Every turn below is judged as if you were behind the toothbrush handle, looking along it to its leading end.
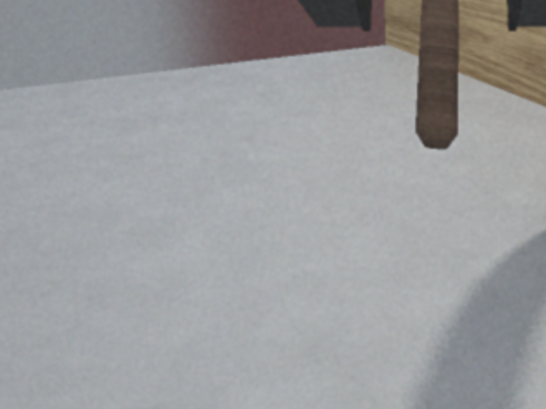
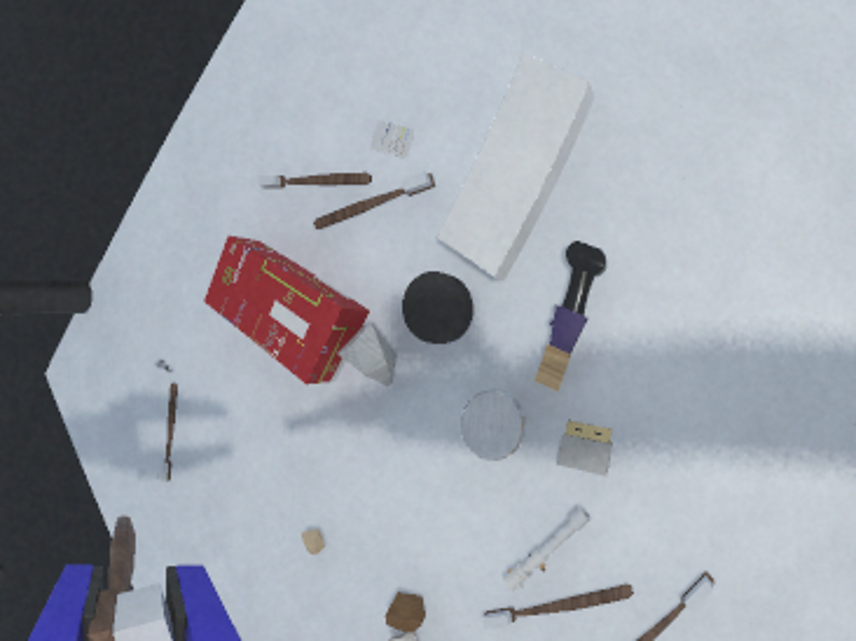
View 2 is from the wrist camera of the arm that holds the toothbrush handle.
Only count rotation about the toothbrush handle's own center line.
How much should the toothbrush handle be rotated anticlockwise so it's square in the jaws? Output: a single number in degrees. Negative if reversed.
-17.2
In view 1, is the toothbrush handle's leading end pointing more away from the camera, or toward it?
Toward
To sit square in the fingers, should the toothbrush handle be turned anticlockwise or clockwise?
Clockwise
